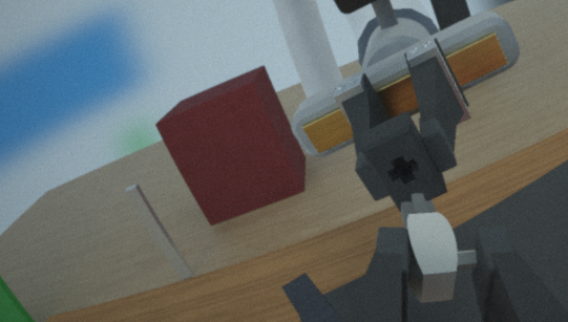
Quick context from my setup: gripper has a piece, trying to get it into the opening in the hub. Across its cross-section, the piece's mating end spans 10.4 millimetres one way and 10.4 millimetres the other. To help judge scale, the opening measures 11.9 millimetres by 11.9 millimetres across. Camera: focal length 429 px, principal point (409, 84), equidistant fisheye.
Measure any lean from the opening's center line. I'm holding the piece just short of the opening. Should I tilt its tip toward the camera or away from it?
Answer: Away from the camera.

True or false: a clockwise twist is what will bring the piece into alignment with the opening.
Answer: False

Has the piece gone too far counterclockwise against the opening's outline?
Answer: No

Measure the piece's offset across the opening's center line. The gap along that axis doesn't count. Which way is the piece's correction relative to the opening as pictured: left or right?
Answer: Left

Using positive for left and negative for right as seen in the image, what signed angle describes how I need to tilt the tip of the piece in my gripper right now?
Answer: -4°

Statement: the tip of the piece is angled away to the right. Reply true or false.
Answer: false

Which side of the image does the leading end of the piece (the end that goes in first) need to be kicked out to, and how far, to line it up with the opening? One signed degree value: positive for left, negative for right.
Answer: -4°

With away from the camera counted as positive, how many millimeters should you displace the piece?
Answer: 1.2 mm

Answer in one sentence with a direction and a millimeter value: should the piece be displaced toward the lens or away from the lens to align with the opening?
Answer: It should be displaced 1.2 mm away from the lens.
